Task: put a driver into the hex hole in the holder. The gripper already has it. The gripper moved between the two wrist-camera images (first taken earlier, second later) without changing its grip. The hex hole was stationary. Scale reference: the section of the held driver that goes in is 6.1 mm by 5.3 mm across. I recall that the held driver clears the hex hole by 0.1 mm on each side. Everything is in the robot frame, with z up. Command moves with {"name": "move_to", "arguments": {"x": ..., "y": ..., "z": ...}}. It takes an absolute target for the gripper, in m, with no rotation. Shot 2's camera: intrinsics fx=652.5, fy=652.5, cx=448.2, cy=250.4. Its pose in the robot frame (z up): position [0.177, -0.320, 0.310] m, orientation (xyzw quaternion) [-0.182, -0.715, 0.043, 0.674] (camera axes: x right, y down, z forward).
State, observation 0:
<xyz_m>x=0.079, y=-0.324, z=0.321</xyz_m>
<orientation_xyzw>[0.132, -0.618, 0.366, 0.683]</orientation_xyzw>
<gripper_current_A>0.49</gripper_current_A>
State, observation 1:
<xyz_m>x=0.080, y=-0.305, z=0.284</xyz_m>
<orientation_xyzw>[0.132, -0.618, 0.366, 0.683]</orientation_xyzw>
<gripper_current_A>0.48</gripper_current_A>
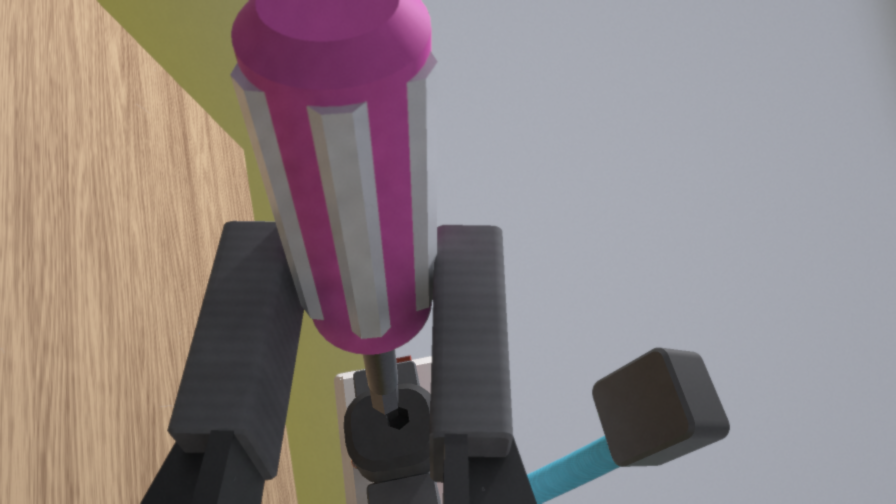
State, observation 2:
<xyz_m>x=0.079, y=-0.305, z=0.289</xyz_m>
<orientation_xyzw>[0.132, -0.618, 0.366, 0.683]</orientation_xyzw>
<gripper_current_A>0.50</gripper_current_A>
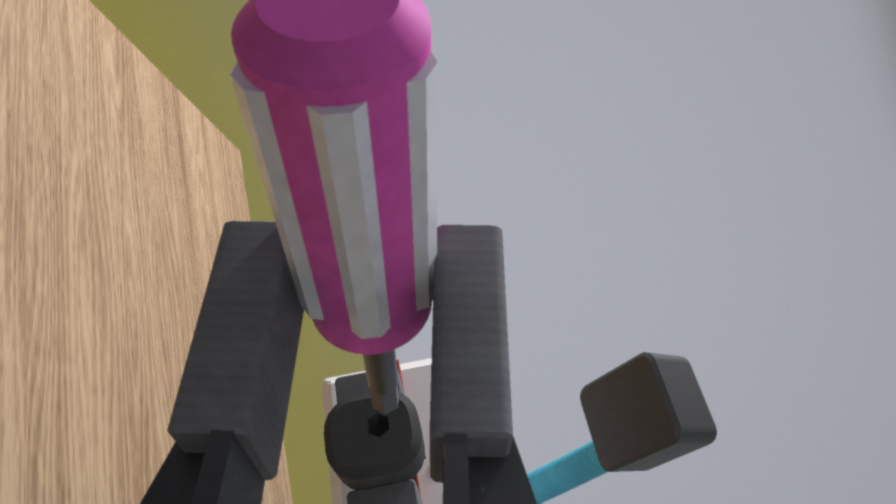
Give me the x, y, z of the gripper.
x=0.079, y=-0.305, z=0.289
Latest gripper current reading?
0.50 A
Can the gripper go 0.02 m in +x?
{"name": "move_to", "arguments": {"x": 0.099, "y": -0.305, "z": 0.289}}
